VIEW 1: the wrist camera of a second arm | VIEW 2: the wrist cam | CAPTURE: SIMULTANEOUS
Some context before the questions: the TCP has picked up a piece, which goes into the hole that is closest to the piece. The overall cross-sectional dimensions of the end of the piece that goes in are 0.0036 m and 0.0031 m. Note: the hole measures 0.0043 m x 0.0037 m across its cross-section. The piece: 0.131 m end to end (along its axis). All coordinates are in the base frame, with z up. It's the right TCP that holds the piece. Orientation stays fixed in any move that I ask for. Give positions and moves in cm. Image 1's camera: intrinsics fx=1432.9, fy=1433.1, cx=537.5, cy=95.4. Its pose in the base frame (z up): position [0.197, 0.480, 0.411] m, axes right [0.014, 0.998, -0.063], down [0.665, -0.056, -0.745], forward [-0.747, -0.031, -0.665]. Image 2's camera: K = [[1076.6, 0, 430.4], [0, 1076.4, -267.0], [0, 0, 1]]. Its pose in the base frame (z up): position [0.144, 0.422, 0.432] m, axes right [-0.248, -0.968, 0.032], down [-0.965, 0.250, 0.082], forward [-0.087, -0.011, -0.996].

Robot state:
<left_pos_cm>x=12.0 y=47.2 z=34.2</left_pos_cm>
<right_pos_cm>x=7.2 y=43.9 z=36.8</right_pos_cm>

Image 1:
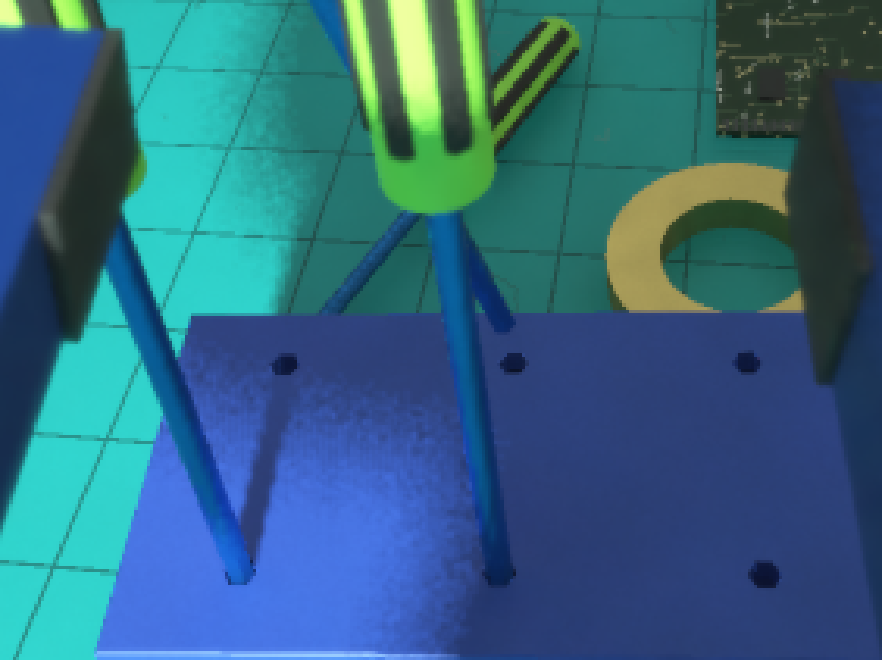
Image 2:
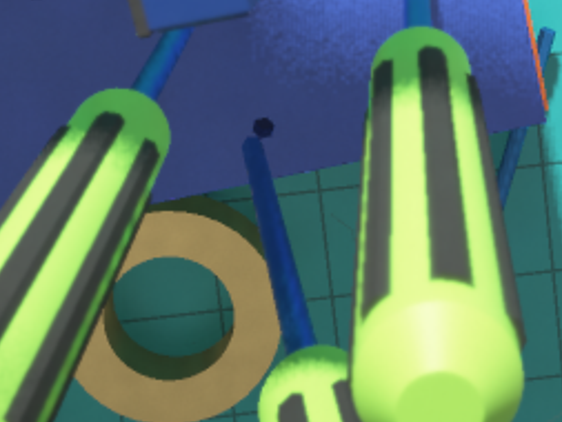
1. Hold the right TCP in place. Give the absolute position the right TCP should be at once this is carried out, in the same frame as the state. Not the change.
x=7.2 y=43.9 z=36.8
